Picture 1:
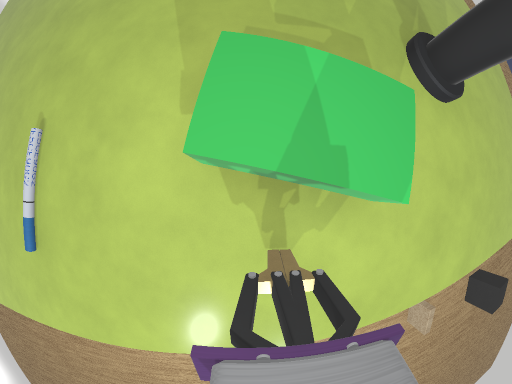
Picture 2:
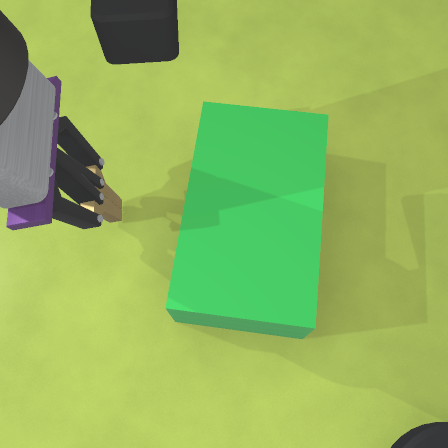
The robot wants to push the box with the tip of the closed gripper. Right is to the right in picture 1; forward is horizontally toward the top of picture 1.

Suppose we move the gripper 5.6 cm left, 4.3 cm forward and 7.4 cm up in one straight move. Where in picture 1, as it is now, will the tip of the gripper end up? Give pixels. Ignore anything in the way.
[158, 202]

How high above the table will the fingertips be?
8.1 cm

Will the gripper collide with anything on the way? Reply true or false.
false

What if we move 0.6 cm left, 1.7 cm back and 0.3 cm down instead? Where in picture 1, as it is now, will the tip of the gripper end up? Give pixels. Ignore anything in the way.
[269, 274]

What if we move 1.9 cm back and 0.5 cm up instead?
[279, 281]
